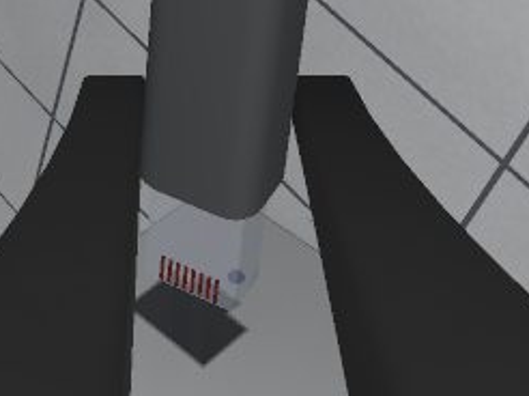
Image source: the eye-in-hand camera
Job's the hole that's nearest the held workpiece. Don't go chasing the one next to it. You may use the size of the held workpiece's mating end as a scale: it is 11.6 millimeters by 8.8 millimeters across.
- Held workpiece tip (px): [200, 276]
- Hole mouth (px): [186, 317]
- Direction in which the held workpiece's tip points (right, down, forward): [-0.07, 0.88, 0.46]
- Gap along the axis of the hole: 4.8 mm
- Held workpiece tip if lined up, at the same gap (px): [187, 289]
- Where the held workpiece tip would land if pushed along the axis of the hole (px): [200, 305]
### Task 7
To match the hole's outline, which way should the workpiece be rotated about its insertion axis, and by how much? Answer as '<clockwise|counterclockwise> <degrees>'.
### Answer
clockwise 16.3
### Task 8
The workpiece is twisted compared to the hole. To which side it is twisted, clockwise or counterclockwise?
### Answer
Counterclockwise
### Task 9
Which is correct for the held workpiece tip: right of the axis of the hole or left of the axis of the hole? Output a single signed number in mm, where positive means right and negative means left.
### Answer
1.6
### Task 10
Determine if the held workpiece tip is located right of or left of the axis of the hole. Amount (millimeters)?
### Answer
1.6 mm right
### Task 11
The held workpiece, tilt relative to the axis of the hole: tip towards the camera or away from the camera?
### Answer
Towards
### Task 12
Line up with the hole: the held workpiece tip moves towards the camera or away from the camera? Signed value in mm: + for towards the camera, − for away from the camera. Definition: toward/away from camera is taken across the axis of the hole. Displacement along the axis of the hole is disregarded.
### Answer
2.0
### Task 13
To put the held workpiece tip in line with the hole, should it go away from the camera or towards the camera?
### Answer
Towards
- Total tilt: 5.2°
